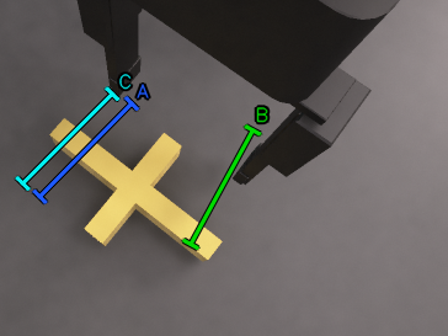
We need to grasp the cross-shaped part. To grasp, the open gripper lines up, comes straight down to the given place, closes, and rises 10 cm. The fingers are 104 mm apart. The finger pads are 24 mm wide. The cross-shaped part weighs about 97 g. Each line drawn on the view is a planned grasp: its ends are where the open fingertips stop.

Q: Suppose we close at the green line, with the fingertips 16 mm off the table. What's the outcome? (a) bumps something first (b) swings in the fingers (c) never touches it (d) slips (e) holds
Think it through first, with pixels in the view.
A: Open fingertips: (190, 244) and (252, 130)
Way in: a finger hits the cross-shaped part at (176, 235).
Answer: a
